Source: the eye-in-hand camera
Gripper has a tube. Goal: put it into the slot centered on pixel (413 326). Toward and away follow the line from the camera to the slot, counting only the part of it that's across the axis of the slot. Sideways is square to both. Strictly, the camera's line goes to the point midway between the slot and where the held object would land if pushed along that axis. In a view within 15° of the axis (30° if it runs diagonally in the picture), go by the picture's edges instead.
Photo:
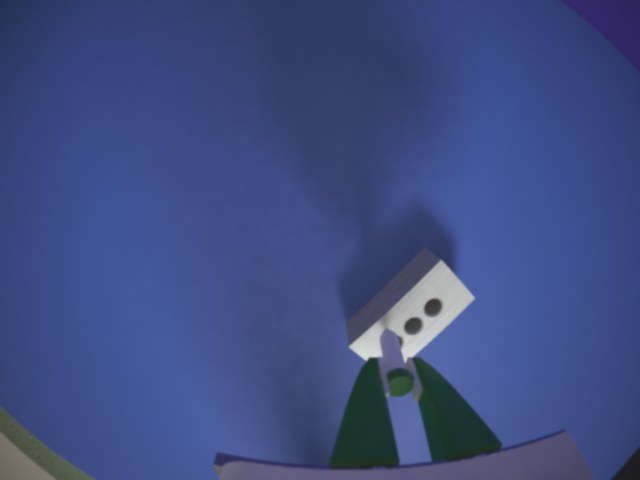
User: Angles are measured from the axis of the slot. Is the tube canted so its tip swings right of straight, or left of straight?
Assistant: Right

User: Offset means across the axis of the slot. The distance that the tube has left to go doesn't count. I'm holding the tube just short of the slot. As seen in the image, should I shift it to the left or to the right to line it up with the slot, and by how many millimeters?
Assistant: To the right, 15 mm

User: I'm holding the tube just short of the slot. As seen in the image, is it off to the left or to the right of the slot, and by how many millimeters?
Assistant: To the left, 15 mm
